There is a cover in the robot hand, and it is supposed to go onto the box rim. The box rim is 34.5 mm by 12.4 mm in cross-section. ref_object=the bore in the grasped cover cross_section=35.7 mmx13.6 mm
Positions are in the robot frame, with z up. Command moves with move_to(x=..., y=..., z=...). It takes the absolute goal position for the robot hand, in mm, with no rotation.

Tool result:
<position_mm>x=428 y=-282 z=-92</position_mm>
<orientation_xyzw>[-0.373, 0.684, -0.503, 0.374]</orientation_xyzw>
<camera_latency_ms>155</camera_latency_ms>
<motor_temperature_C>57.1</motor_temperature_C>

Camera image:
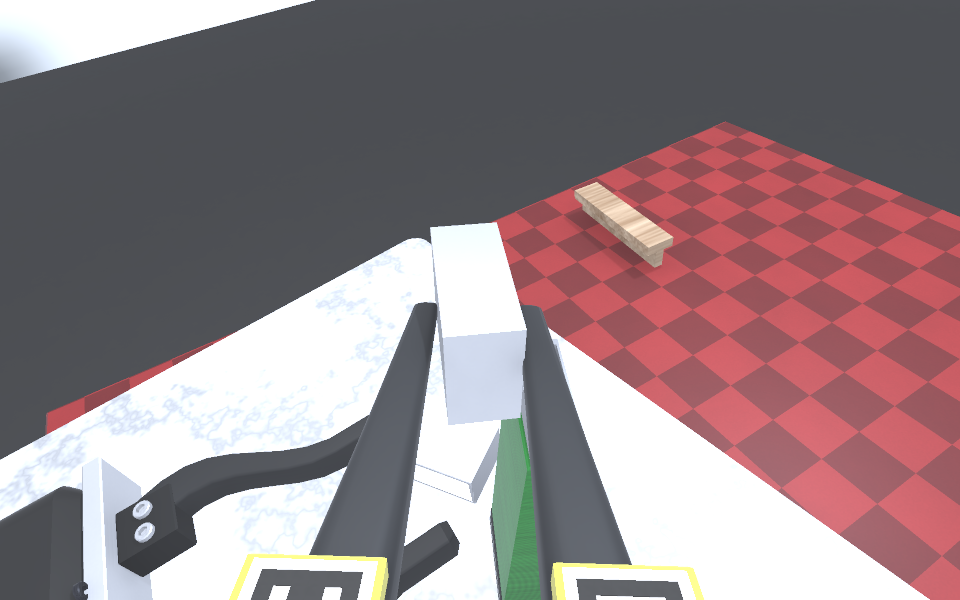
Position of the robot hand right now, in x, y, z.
x=428 y=-282 z=-92
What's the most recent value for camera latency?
155 ms
